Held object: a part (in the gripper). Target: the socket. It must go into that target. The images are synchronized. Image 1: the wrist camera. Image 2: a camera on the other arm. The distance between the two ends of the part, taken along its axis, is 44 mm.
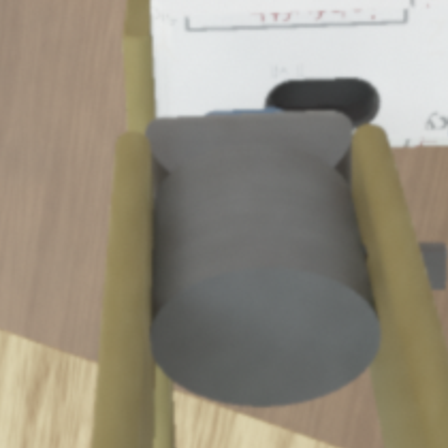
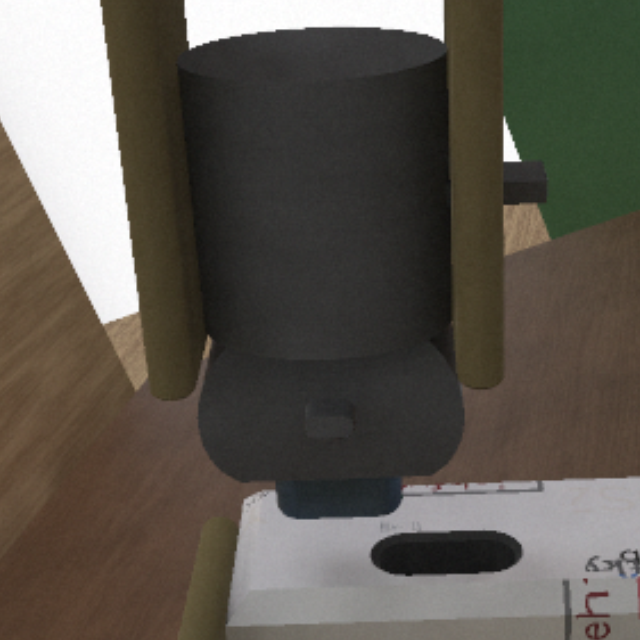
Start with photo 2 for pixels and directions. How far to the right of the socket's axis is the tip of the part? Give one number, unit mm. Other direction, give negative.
-10
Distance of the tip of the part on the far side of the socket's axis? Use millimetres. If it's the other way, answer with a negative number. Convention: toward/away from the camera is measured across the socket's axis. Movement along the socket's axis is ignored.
1
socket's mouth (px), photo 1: (322, 104)
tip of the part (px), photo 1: (244, 125)
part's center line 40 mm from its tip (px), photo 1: (262, 313)
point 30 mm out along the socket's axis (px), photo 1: (347, 228)
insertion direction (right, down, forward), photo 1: [0.03, -0.41, 0.91]
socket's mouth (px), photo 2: (446, 552)
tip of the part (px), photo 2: (340, 505)
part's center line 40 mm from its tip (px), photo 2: (315, 102)
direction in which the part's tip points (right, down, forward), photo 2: [0.04, 0.87, 0.49]
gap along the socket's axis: 6 mm
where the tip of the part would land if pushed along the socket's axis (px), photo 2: (343, 554)
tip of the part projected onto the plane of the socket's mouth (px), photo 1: (242, 104)
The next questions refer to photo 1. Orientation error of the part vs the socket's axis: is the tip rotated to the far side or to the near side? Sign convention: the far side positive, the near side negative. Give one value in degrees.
0
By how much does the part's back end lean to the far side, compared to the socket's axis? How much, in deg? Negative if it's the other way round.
0
